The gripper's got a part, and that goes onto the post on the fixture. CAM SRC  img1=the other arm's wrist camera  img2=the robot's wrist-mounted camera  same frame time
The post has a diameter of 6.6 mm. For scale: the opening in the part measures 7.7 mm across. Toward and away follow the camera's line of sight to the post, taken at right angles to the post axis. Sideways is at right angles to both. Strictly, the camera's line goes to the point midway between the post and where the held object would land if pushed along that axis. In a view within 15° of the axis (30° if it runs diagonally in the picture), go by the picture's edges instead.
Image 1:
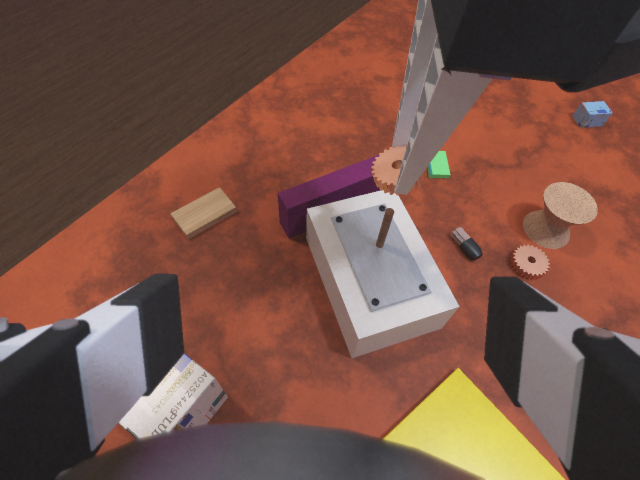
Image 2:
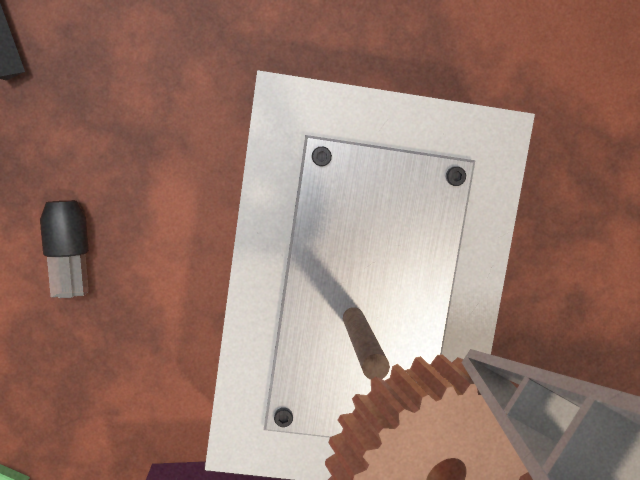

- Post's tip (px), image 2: [376, 367]
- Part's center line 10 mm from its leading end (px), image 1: [397, 164]
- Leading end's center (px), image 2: [415, 442]
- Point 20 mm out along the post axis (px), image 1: [395, 194]
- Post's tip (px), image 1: [389, 211]
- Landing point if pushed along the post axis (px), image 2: [380, 367]
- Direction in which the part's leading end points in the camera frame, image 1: [0.31, 0.53, 0.79]
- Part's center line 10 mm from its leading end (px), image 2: [445, 478]
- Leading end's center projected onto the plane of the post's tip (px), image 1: [388, 211]
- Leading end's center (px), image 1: [400, 174]
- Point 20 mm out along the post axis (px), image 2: [390, 398]
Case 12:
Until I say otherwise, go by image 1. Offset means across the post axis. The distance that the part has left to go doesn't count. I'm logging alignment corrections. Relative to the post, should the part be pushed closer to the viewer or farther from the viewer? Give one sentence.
It should be pushed farther from the viewer.
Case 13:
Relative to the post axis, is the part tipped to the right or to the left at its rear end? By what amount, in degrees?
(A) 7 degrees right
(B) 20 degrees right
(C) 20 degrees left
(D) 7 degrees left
C
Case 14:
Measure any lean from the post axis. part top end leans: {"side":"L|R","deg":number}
{"side":"L","deg":20}
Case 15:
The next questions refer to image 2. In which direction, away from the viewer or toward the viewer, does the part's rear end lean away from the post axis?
Away
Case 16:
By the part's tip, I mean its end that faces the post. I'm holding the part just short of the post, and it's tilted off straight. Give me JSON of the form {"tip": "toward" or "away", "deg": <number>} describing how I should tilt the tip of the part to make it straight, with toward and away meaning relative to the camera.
{"tip": "away", "deg": 17}
